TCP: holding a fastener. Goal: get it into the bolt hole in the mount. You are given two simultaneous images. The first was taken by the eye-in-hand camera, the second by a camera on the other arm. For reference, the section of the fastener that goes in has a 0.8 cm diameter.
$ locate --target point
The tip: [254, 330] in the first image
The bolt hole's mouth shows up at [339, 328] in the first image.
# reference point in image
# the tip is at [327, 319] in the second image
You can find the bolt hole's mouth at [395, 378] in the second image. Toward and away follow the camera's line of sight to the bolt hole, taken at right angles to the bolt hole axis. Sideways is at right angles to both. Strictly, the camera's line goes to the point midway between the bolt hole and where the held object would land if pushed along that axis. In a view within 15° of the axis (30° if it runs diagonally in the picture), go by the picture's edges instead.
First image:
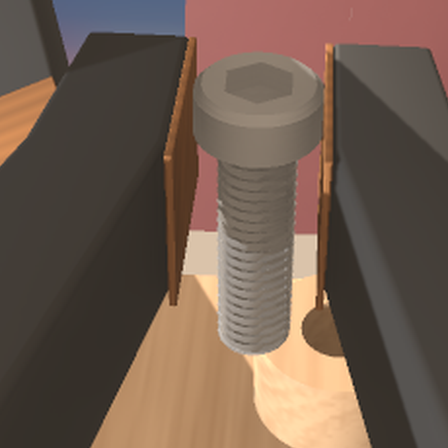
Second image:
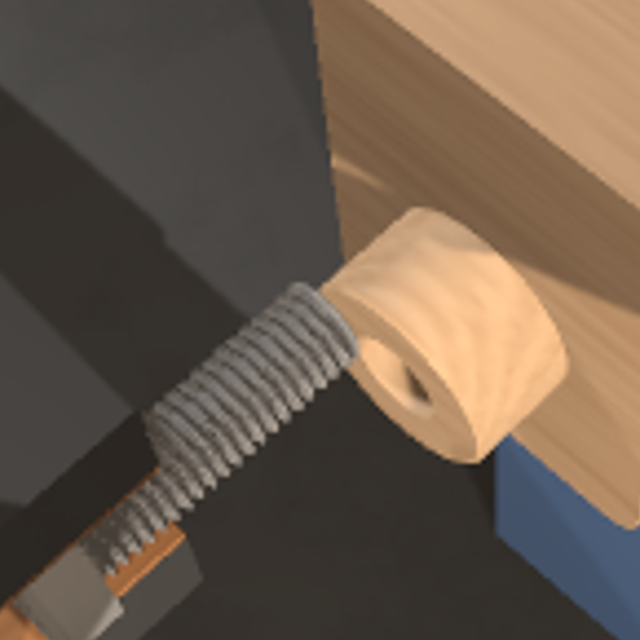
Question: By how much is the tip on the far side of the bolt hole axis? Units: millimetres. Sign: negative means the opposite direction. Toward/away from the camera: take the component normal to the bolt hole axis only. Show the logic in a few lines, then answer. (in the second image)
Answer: The second image: tip at [327, 319], bolt hole at [395, 378]
The first image: tip at [254, 330], bolt hole at [339, 328]
Let g be the gap along the axis, d the offset away from the second image's camera, and s the offset downward in the second image
s ≈ -7.1 mm
In the second image it looks 0.8 mm out along the axis: 0.96 g + 0.29 d + 0.01 s = 0.8
In the first image it looks -9.3 mm across the axis (right is positive): 0.94 d + 0.33 s = -9.3
Solving: g = 3.1 mm, d = -7.4 mm
Answer: -7.4
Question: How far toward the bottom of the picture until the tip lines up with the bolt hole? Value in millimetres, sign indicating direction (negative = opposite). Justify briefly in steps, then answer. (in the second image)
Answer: Tip at [327, 319], bolt hole at [395, 378]
Gap along the axis ≈ 3.2 mm
Pushed straight in, it lands at [356, 293]
Its miss has a component of 88.9 px toward the top of the picture
Scale that way ≈ 12.52 px/mm
Offset = 88.9 / 12.52 = 7.1 mm
Answer: 7.1
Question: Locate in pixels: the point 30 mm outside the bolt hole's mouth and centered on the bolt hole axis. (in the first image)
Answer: [356, 112]
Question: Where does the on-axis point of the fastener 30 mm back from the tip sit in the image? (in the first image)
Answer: [259, 102]
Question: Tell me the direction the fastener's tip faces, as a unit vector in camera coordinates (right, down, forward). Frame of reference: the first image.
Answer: [-0.08, 0.84, 0.54]
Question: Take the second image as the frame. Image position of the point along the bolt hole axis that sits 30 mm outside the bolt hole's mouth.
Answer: [124, 624]
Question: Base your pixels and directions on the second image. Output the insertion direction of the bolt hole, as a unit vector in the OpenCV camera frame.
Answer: [0.69, -0.61, 0.40]
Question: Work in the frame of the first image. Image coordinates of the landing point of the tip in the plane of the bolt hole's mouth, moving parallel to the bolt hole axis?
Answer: [253, 350]
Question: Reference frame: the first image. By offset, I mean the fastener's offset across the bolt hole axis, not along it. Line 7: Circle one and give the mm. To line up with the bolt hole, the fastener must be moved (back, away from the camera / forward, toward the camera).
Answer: Back, away from the camera, 3.8 mm
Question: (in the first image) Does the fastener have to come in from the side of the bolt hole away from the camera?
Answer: No
